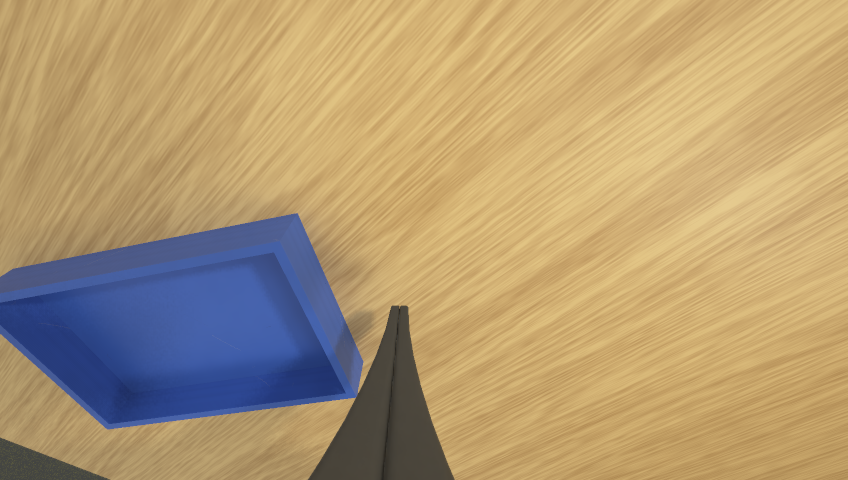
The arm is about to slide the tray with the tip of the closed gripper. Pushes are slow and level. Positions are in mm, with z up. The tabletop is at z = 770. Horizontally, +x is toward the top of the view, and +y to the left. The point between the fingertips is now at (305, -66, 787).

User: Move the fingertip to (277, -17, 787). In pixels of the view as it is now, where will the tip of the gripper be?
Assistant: (295, 359)

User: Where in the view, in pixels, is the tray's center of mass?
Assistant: (195, 328)

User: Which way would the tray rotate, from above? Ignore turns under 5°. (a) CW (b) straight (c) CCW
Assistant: a
